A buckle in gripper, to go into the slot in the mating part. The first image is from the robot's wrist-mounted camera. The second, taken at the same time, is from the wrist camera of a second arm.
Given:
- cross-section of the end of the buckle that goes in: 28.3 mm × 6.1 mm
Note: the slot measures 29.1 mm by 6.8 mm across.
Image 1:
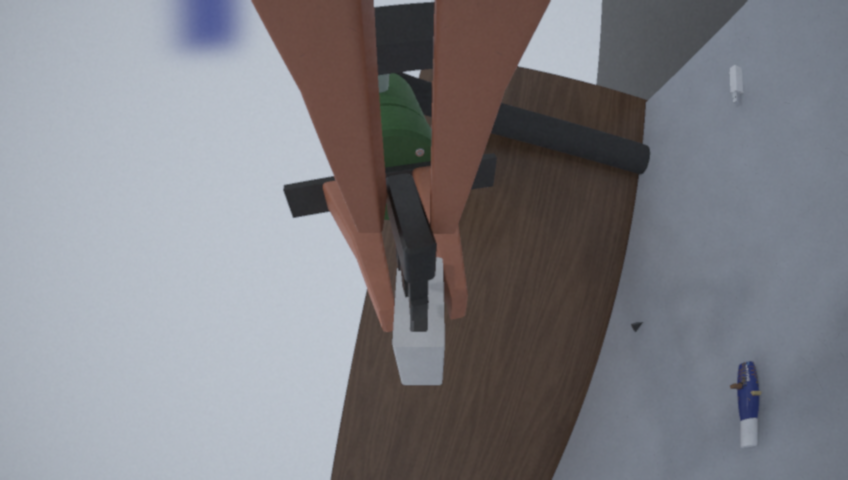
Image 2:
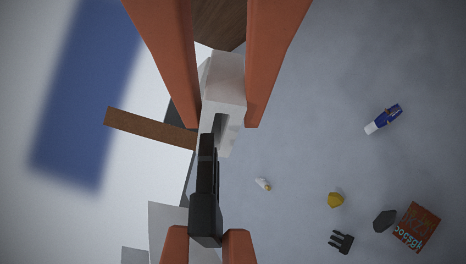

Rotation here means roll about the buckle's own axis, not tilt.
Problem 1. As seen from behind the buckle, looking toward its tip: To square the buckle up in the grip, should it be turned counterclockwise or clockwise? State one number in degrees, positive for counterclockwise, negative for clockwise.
-15
